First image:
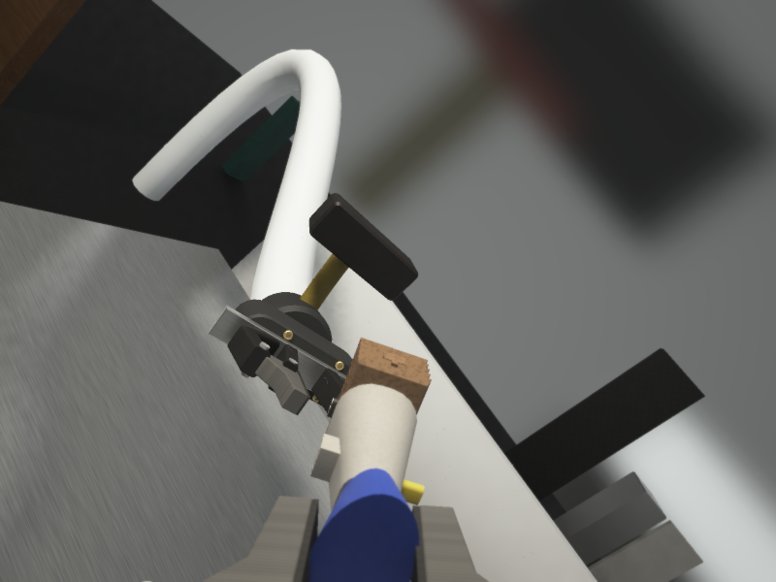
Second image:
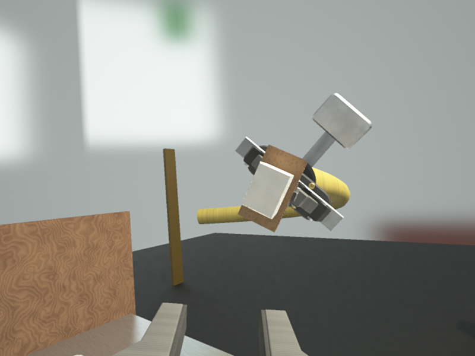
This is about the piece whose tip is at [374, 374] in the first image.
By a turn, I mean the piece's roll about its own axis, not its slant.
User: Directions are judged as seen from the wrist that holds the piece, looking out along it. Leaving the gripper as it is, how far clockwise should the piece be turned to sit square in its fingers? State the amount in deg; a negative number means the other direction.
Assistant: -16
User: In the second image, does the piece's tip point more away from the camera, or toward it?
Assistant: toward
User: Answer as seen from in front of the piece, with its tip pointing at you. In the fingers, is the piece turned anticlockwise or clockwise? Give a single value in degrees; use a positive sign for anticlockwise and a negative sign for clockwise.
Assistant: 16
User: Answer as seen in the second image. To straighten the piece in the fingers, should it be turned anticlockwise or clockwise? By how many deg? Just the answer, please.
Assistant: clockwise, 16°
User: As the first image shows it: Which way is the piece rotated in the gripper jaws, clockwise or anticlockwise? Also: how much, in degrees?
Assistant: clockwise, 16°
